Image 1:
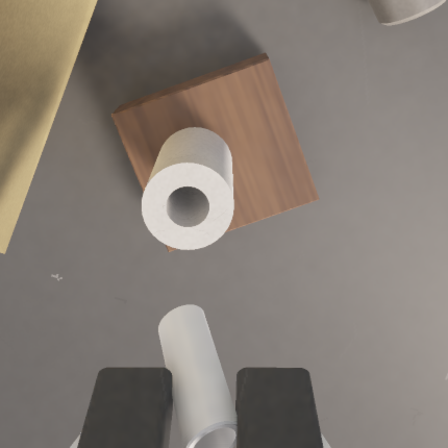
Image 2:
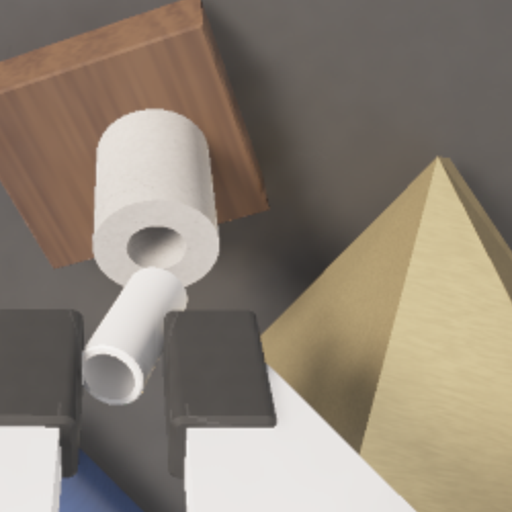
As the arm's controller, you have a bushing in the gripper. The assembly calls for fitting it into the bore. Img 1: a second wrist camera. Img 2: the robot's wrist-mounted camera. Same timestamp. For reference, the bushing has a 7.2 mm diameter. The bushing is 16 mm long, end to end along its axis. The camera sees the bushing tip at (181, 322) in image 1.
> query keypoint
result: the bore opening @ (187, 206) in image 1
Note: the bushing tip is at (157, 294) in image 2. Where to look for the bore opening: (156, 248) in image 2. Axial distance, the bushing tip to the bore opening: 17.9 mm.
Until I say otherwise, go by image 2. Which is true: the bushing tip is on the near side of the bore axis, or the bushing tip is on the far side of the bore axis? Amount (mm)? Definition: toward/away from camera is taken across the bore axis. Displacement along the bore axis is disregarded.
Near side, 9 mm
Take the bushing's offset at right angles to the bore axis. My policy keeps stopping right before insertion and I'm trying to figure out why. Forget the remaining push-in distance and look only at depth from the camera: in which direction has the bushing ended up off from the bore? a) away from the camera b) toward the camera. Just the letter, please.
b
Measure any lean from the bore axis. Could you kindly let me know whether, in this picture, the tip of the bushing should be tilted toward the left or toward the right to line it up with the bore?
The tip should be tilted toward the left.
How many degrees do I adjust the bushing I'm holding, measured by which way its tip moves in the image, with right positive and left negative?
-18°
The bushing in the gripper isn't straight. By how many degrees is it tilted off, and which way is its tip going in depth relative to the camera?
15°, tip away from the camera
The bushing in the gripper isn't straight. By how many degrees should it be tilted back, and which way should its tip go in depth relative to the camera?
15°, tip toward the camera
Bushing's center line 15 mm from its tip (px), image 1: (211, 432)
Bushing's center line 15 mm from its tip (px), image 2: (113, 369)
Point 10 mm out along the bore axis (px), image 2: (158, 300)
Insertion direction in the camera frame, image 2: [0.00, -0.65, 0.76]
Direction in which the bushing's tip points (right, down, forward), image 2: [0.33, -0.43, 0.84]
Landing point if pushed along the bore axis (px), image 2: (153, 196)
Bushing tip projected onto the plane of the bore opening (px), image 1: (190, 252)
